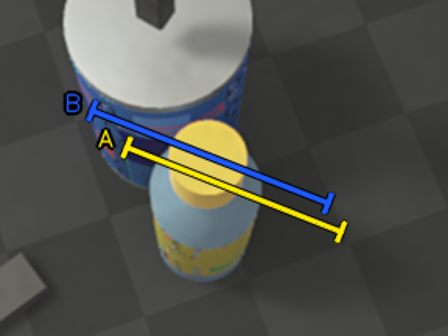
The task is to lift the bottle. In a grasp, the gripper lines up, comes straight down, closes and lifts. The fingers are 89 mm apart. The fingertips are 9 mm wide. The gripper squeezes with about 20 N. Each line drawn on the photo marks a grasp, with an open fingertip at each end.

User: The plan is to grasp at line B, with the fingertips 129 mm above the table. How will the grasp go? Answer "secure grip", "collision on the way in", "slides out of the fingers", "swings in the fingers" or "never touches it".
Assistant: never touches it
